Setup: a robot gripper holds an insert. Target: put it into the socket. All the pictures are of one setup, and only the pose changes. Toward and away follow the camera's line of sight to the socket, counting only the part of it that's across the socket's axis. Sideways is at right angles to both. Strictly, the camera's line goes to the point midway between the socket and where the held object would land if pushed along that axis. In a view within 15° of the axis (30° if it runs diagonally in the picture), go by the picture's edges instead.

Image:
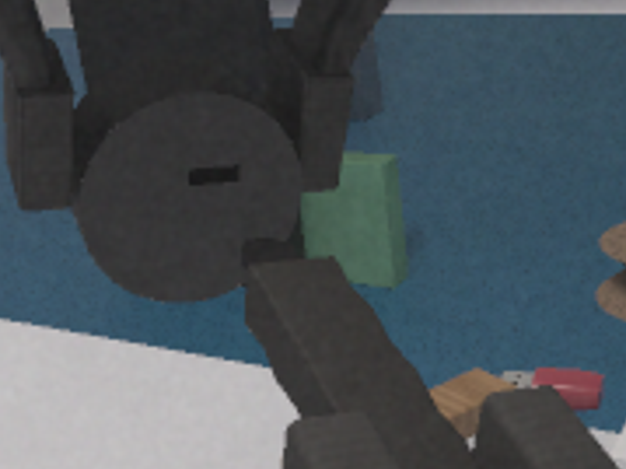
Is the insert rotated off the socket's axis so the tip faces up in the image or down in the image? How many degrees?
0 degrees
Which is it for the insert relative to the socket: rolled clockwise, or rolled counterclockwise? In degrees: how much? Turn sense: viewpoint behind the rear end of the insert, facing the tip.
0 degrees
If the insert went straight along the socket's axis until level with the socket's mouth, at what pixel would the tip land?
[214, 175]
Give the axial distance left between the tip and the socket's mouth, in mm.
21 mm

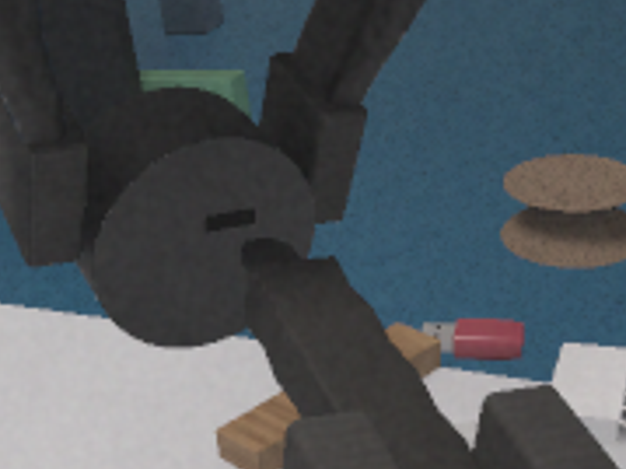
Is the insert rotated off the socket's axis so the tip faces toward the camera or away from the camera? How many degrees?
Away, 8 degrees
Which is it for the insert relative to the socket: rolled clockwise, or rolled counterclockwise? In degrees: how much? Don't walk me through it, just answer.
0 degrees
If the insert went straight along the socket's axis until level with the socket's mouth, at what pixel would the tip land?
[223, 200]
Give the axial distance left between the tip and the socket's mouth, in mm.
11 mm

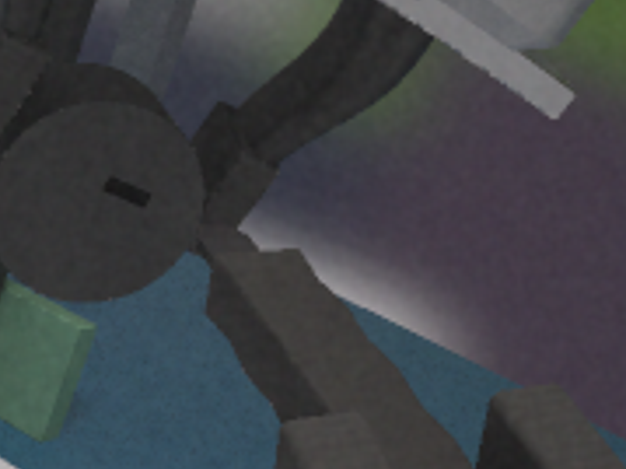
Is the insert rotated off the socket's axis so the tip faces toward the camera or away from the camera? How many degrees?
Toward, 4 degrees
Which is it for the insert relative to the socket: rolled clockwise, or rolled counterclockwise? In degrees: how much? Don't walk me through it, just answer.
Counterclockwise, 24 degrees
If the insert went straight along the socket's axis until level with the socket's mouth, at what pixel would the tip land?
[154, 139]
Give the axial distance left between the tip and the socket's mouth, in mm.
29 mm

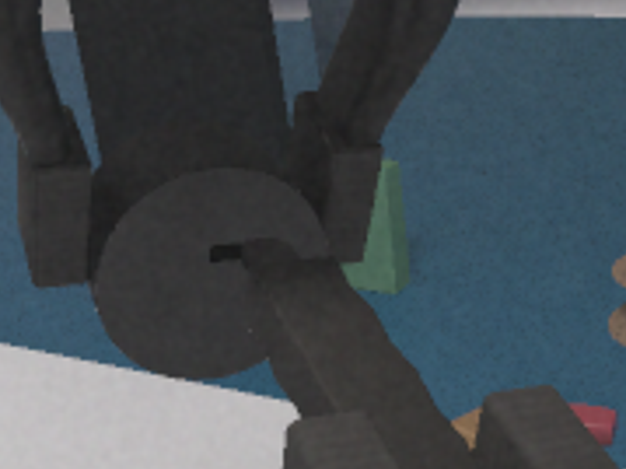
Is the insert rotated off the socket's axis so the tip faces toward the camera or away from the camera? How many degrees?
0 degrees
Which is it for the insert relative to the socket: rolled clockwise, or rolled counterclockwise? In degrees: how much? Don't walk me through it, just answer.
0 degrees
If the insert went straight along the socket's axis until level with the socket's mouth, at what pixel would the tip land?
[237, 210]
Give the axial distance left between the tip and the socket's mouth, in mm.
9 mm

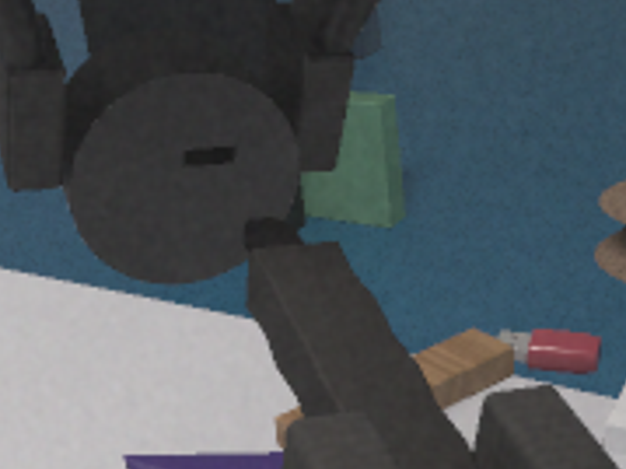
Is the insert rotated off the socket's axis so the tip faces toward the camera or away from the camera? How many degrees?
0 degrees
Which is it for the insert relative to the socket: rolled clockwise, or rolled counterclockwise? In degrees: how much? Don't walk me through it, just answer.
0 degrees
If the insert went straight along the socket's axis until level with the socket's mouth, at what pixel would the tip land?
[222, 158]
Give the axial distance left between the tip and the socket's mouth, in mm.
18 mm

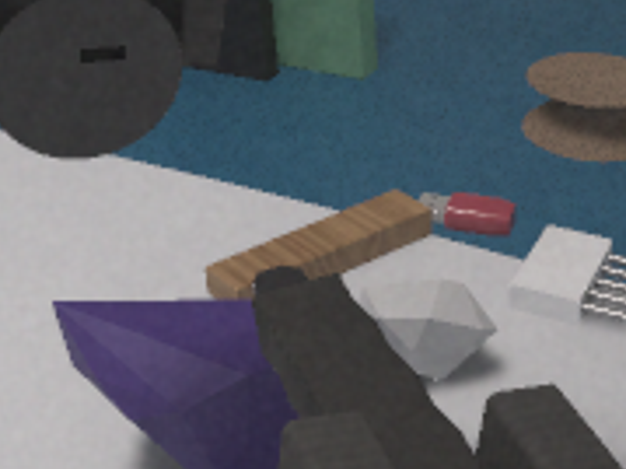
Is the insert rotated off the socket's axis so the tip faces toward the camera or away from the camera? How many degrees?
Away, 15 degrees
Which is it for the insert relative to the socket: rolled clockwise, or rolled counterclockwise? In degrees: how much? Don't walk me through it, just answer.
Counterclockwise, 12 degrees
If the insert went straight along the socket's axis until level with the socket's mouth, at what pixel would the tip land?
[167, 55]
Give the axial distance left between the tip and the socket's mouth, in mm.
57 mm

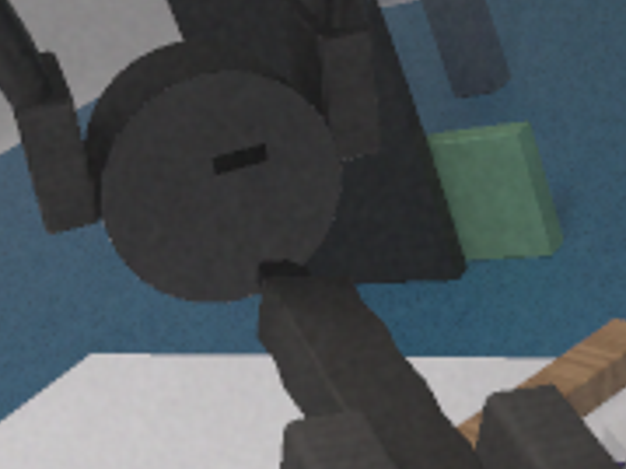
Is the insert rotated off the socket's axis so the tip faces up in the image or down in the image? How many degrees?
0 degrees
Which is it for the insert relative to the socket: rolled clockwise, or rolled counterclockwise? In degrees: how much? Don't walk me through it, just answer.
Clockwise, 16 degrees
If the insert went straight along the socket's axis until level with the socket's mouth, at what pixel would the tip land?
[253, 230]
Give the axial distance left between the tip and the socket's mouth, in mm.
11 mm
